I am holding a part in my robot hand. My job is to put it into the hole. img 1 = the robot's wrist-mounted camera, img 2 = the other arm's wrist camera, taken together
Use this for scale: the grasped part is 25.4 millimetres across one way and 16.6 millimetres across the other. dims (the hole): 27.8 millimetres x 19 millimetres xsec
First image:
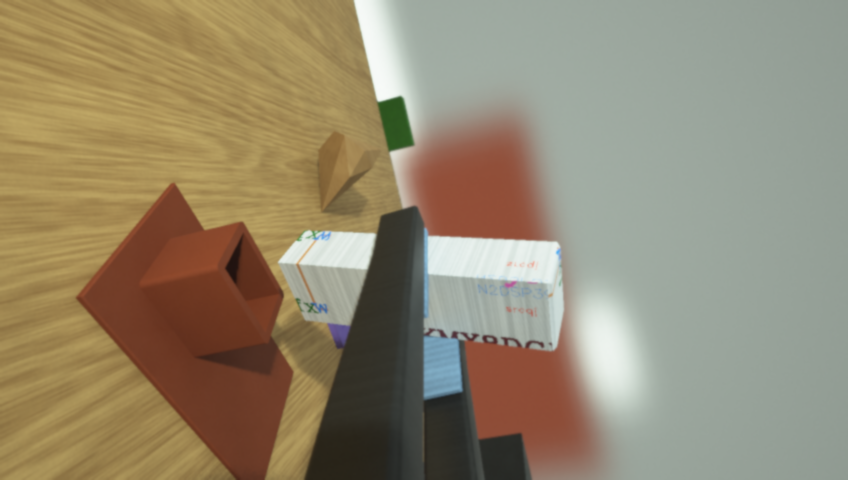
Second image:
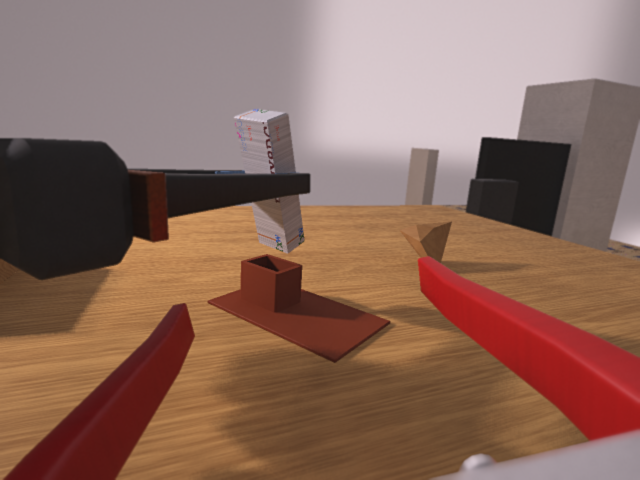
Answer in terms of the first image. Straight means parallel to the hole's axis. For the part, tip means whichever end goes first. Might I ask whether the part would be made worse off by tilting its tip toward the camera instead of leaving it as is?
No

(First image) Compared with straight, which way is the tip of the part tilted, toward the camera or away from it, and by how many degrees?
Away from the camera, 14°

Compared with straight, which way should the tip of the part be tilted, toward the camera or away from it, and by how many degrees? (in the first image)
Toward the camera, 14°

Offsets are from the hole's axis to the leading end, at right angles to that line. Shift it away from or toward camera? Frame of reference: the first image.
Toward

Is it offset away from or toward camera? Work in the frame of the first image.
Away

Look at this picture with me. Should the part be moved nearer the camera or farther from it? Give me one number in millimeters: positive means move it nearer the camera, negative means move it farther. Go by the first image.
+6.2 mm

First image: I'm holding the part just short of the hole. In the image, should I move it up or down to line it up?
up

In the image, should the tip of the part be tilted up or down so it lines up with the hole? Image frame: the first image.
down

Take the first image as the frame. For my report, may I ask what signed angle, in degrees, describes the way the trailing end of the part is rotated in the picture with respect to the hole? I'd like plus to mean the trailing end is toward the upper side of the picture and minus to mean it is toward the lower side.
-14°

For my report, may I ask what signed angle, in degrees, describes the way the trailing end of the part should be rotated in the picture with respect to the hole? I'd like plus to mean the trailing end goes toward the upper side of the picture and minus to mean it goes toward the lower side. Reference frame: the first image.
+14°
